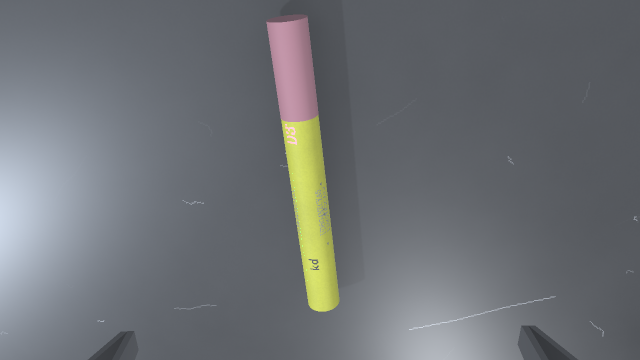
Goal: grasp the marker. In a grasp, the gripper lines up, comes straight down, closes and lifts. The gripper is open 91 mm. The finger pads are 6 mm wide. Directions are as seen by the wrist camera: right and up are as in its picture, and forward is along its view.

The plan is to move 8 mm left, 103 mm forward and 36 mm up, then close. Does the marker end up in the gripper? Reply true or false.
false
